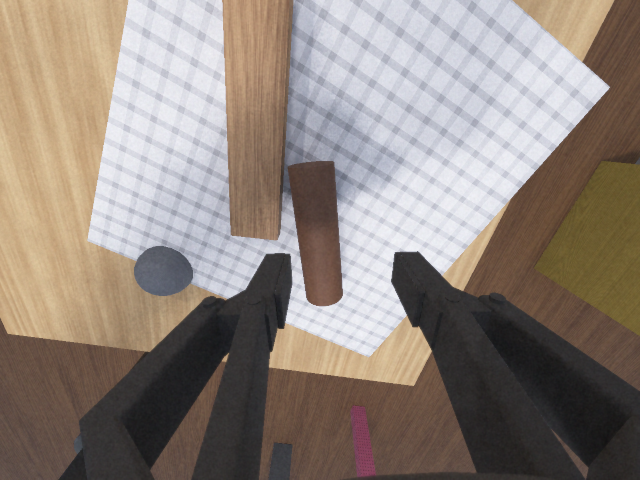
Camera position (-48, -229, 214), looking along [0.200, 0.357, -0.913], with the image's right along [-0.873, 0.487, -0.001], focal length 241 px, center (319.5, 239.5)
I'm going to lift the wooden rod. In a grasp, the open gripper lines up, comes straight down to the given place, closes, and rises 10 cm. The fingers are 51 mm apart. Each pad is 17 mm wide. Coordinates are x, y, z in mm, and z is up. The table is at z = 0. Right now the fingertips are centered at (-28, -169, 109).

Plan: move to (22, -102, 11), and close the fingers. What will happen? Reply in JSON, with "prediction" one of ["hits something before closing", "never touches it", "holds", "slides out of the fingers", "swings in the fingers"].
{"prediction": "holds"}

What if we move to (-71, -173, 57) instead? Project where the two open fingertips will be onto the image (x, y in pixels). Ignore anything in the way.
(353, 196) and (431, 195)

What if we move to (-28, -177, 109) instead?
(282, 255) and (386, 254)
